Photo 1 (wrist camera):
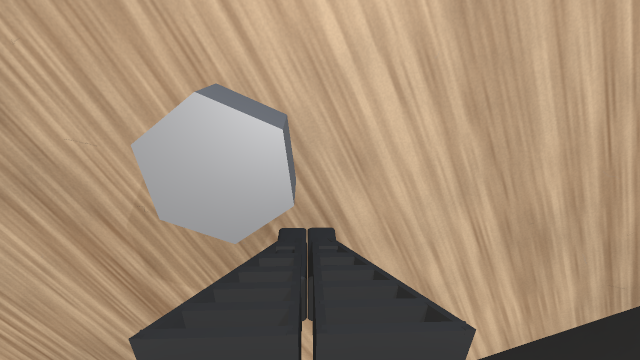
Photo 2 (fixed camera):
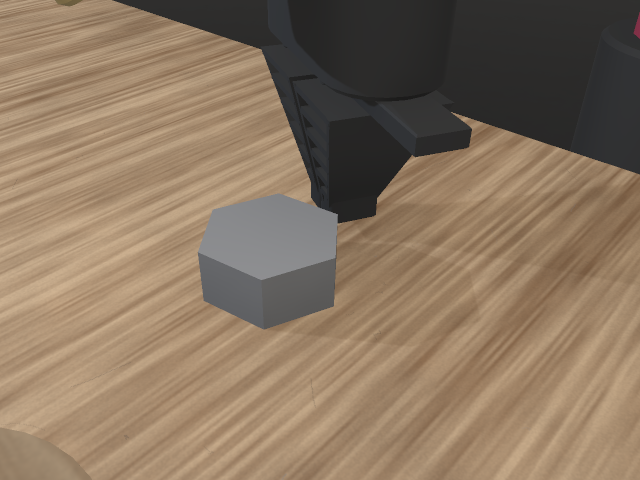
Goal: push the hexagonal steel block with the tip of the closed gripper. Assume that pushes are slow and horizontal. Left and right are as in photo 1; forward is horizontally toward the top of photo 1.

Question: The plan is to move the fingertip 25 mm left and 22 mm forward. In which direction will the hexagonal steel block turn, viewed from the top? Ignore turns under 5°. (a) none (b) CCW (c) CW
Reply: c
